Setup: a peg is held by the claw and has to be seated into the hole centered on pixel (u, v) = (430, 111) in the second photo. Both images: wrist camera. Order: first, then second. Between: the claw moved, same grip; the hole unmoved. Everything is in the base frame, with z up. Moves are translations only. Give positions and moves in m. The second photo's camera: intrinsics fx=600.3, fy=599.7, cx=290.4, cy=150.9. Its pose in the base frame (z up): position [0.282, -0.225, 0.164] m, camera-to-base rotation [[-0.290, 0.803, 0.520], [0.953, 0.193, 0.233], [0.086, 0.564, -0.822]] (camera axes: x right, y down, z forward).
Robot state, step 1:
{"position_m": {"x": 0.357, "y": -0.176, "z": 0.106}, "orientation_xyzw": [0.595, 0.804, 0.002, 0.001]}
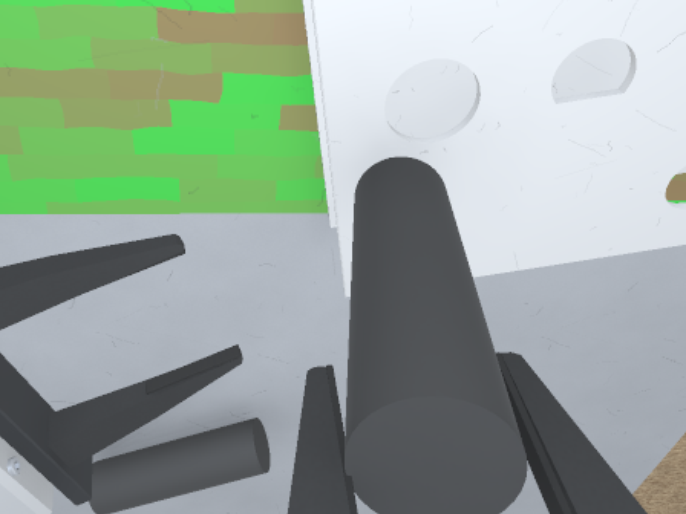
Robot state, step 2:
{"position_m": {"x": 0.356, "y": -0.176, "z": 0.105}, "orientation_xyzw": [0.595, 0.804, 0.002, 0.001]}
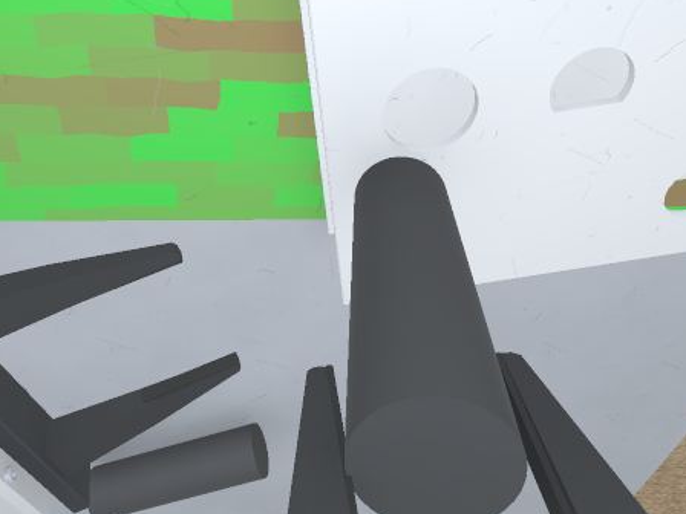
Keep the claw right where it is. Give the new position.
{"x": 0.356, "y": -0.176, "z": 0.105}
